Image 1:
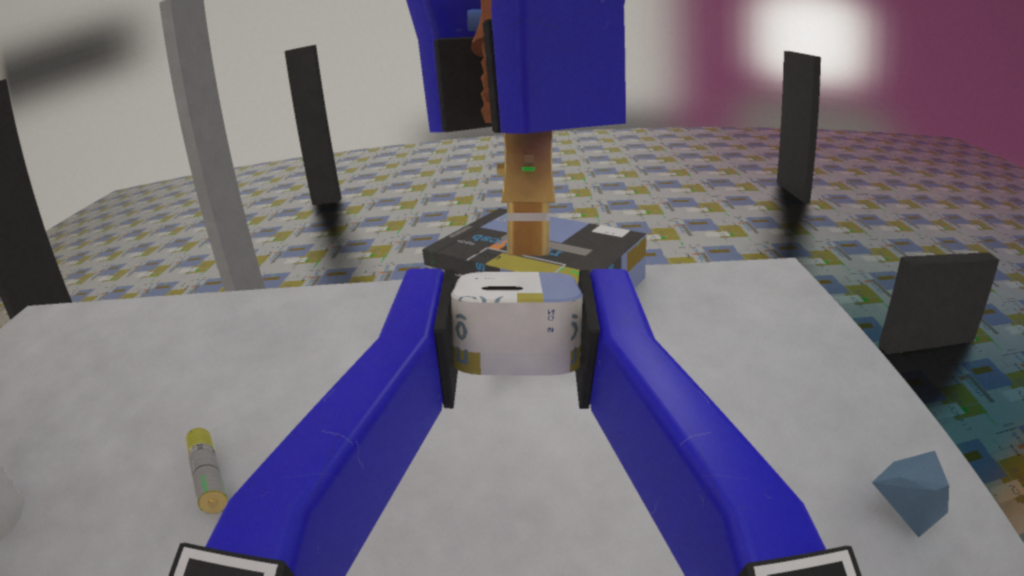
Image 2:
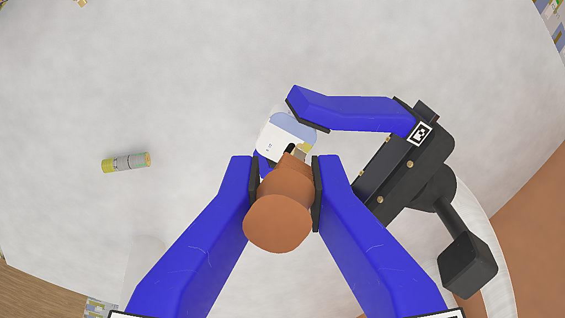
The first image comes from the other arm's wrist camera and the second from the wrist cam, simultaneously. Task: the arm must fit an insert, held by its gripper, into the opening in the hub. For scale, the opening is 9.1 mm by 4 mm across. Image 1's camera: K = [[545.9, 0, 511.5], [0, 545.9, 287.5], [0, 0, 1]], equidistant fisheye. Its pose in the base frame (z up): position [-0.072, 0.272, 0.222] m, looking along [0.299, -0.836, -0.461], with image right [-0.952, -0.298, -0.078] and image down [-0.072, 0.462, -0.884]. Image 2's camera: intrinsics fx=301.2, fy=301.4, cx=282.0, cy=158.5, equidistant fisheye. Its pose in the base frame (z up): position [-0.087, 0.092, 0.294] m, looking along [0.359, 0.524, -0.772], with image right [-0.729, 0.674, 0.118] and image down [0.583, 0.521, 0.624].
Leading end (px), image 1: (528, 255)
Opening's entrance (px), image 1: (502, 288)
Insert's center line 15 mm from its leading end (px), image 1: (528, 182)
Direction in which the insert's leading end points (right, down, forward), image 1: [0.00, 0.99, 0.13]
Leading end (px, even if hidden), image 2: (297, 150)
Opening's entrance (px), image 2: (289, 149)
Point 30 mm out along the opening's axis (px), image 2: (286, 180)
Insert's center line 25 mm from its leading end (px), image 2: (291, 173)
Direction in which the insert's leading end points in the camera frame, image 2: [0.15, -0.42, 0.89]
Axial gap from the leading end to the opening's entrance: 7.5 mm
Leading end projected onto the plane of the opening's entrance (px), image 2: (297, 143)
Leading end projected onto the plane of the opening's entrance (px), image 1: (527, 290)
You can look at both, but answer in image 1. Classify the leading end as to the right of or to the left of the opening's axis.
Right
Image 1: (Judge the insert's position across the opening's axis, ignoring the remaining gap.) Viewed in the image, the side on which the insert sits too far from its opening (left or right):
Right
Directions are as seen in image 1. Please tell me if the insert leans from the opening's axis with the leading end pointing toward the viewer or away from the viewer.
Toward
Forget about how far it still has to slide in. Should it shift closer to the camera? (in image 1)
No
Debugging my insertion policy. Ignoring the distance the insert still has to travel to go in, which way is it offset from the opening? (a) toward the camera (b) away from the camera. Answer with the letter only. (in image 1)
a
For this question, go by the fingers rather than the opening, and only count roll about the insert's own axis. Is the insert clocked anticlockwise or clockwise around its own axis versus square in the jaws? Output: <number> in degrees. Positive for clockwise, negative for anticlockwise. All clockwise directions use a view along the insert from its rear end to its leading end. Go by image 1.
+31
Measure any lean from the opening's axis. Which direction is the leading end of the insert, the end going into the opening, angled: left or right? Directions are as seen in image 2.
right
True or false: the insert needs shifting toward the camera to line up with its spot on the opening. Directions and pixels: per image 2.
False
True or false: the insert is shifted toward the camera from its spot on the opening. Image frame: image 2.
True
